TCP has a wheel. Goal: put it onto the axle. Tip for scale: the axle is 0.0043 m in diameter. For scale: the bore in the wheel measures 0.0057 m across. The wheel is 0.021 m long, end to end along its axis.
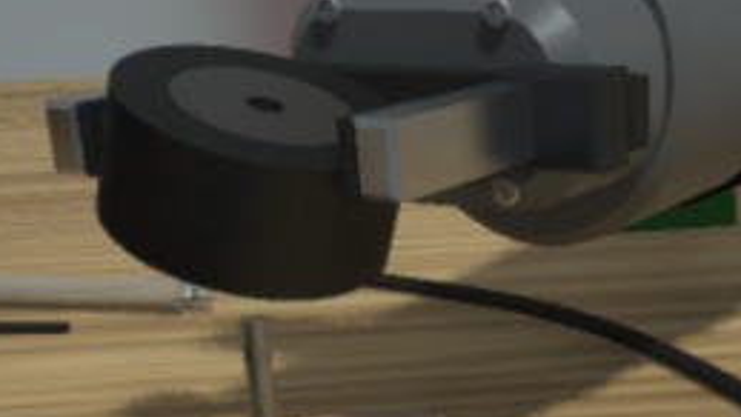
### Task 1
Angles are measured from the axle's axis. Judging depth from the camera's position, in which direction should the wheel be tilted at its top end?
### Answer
Away from the camera's position
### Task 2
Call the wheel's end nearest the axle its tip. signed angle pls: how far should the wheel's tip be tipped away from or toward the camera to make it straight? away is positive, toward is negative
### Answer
-14.2°
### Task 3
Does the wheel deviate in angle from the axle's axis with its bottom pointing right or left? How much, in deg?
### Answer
Left, 14.1°
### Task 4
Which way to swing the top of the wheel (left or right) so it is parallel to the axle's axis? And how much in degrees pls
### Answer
Left, 14.1°
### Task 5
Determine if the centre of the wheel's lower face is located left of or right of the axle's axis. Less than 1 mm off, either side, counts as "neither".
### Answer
neither
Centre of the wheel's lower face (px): x=244, y=232
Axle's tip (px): x=252, y=318
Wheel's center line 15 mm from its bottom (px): x=259, y=140
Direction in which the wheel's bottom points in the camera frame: [-0.26, 0.80, 0.55]
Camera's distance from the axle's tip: 24.5 cm
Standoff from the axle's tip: 1.29 cm
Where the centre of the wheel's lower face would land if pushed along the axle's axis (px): x=254, y=315
